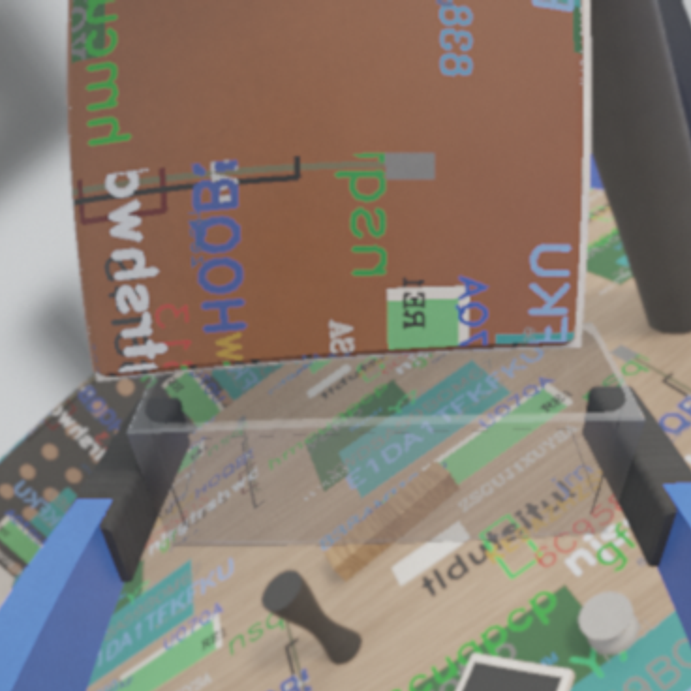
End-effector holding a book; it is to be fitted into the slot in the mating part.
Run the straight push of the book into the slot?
No. Swing the book's tail end 18 degrees toward the camera, pivoting on its leading end. Roll it 9 degrees clockwise, as seen from its tail end. Move the book 7.3 mm right. Then guide it straight in.
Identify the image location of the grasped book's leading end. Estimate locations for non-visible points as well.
(336, 341)
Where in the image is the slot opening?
(384, 366)
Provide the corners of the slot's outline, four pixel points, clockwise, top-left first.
(178, 335), (588, 325), (634, 412), (137, 425)
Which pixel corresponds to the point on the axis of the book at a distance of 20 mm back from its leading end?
(331, 209)
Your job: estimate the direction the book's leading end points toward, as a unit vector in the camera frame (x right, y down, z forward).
[0.01, 0.91, 0.41]
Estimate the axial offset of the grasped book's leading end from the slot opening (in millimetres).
4.9
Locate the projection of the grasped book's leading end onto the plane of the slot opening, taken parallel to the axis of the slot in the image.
(338, 368)
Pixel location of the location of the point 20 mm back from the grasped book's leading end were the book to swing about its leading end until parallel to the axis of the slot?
(327, 217)
